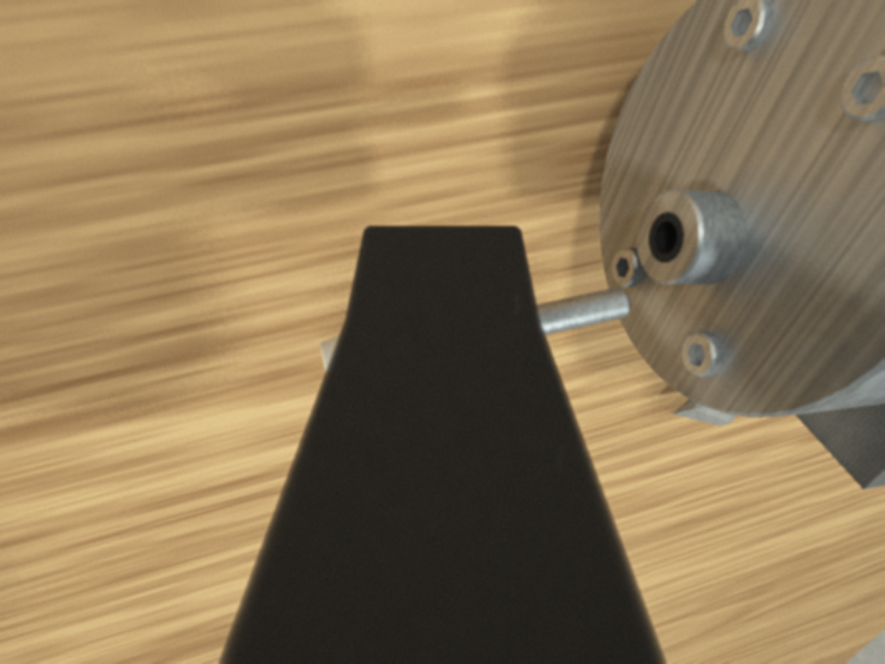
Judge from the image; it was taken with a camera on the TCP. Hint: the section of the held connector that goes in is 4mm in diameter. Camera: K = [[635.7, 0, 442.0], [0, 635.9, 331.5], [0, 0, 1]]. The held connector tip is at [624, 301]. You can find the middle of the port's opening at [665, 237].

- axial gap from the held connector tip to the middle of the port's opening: 0.0059 m
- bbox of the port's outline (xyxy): [654, 220, 677, 254]
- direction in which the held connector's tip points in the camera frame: [0.95, -0.20, 0.22]
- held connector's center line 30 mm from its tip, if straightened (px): [404, 307]
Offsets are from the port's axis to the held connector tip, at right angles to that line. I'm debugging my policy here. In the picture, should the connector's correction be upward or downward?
Upward
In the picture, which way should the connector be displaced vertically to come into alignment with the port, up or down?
Up
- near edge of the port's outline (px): [677, 236]
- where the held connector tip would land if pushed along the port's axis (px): [660, 300]
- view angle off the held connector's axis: 61°
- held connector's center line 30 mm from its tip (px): [399, 350]
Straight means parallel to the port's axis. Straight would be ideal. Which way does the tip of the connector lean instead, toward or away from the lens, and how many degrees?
Toward the lens, 8°
